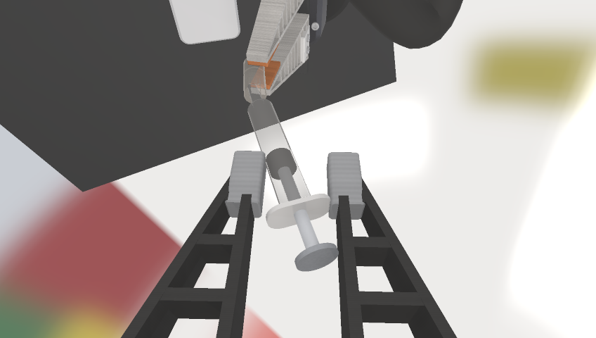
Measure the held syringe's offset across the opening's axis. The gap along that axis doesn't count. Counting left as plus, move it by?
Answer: -1 mm
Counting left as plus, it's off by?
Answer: 1 mm
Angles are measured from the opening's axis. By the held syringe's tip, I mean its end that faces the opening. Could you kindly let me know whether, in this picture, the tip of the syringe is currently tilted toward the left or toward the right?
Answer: The tip is tilted toward the left.
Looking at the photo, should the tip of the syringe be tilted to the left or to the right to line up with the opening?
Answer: To the right.
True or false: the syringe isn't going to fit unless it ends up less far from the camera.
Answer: False
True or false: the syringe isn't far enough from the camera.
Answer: True
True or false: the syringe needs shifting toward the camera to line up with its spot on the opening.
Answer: False
